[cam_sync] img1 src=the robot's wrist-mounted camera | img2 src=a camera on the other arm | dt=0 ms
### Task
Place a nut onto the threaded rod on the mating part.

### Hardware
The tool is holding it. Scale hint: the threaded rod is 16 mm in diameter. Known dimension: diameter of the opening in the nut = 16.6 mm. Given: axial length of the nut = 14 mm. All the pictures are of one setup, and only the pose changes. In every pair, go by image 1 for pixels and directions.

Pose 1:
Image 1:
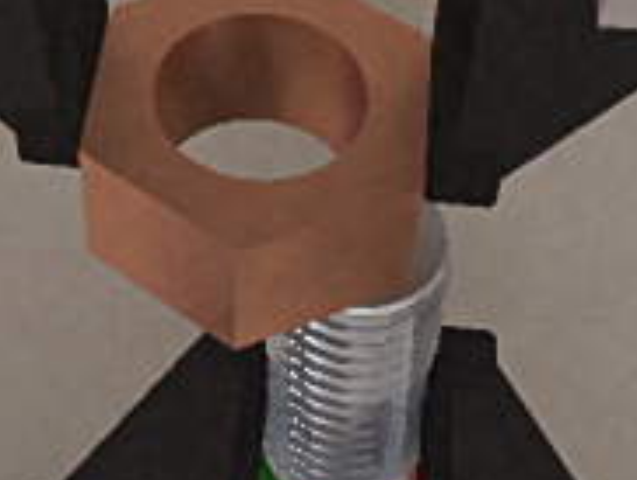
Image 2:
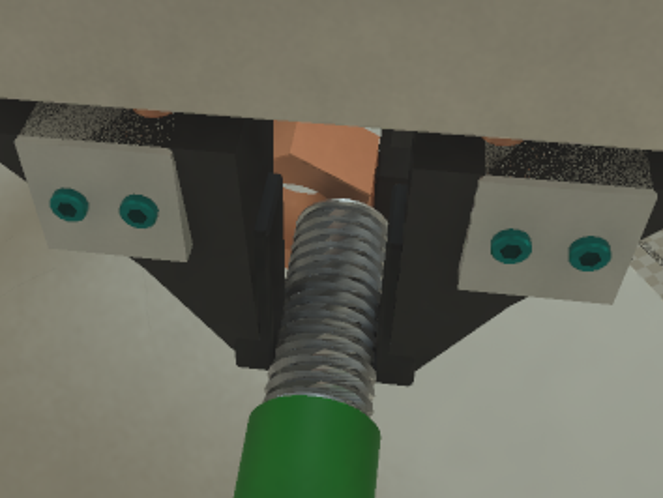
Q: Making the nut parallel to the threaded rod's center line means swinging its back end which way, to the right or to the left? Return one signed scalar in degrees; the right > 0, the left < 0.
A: -1
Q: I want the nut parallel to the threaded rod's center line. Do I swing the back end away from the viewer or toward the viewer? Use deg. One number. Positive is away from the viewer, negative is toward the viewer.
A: -1

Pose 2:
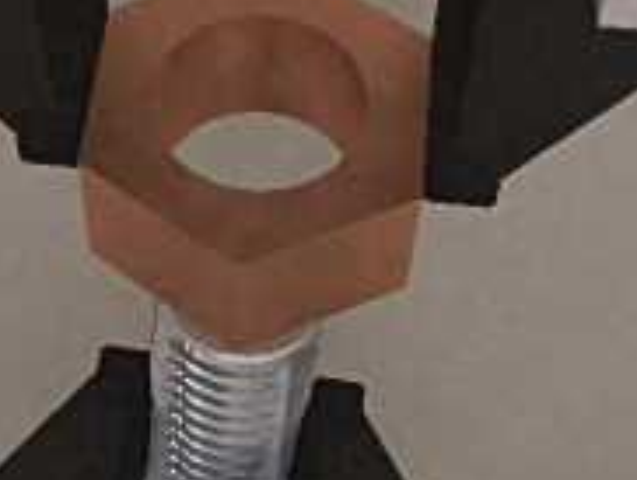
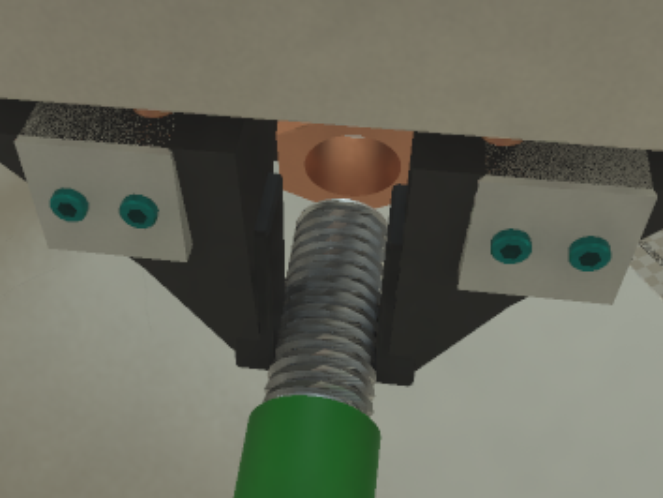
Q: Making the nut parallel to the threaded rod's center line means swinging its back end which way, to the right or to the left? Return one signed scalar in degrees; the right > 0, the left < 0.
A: 3
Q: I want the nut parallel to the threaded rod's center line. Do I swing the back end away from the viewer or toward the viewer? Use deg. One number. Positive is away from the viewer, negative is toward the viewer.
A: 6

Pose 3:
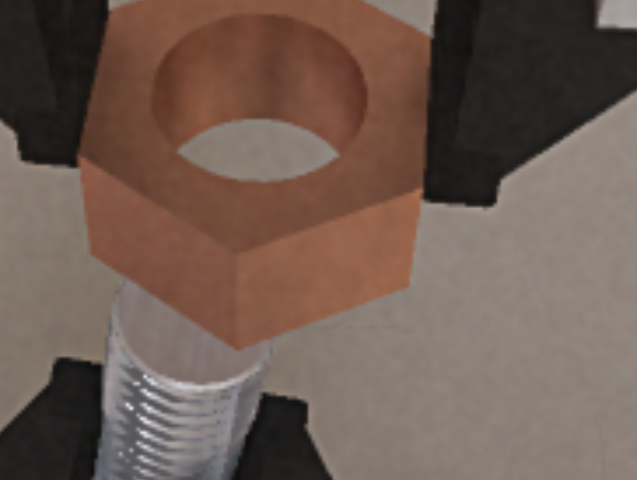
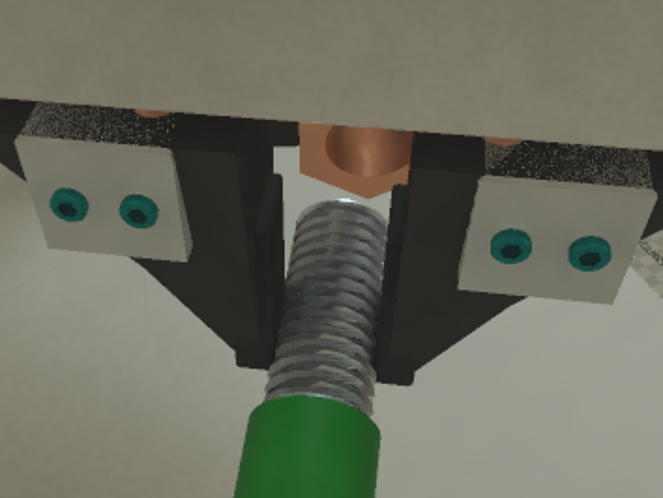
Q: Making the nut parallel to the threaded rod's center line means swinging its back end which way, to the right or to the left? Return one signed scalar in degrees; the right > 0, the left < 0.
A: 8
